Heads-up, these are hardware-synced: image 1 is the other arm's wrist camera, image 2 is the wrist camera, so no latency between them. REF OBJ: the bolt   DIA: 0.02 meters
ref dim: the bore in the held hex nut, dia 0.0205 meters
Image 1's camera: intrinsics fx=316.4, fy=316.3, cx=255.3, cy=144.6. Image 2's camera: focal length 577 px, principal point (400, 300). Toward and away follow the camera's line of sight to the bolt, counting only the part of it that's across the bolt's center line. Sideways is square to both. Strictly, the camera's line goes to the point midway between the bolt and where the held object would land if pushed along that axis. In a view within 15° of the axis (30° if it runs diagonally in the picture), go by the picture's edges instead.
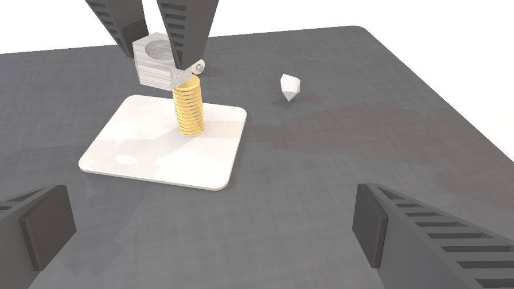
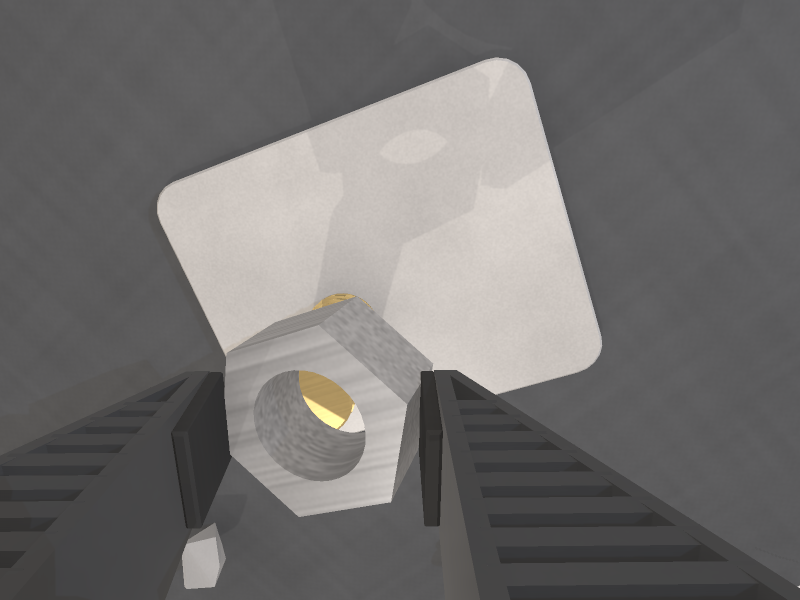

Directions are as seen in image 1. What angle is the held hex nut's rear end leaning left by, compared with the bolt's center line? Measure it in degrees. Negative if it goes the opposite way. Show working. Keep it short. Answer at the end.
Leading end at (163, 71)
10 mm back along its center line: (163, 59)
If it were straight, that would be at (160, 57)
The difference has a component of 1.9 px right
At about 1.65 px/mm, that's 1.9 / 1.65 = 1.2 mm
Its rear end leans asin(1.2 / 10) = 7° that way, so its leading end points left
Answer: -7
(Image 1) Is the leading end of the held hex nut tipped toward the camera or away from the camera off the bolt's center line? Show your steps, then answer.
If it were straight, the held hex nut would be seen about 59° from end-on
It's seen about 50° from end-on
Its rear end leans 59 - 50 = 9° toward the camera, so its leading end points away from the camera
Answer: away
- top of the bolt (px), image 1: (185, 80)
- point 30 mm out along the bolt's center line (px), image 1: (178, 38)
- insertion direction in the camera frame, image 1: [-0.03, 0.71, 0.70]
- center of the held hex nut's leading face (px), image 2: (346, 385)
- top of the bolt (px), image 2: (307, 399)
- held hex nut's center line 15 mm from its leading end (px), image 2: (313, 421)
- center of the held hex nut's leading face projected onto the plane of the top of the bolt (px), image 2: (353, 367)
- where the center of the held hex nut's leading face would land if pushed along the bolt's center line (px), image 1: (165, 81)
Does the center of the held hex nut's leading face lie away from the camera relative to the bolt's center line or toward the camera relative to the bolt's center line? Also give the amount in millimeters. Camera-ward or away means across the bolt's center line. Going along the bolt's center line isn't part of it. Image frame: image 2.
toward, 11.3 mm
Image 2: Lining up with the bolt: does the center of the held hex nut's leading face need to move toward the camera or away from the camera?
away
